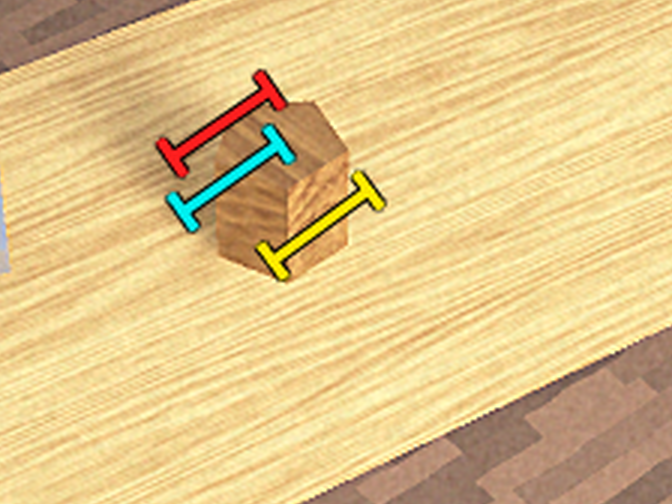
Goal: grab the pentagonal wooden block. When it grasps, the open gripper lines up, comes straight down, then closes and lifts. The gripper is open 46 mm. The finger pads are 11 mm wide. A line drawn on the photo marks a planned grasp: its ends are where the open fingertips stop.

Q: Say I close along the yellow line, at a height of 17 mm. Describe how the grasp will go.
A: It's held firmly, and lifts cleanly.
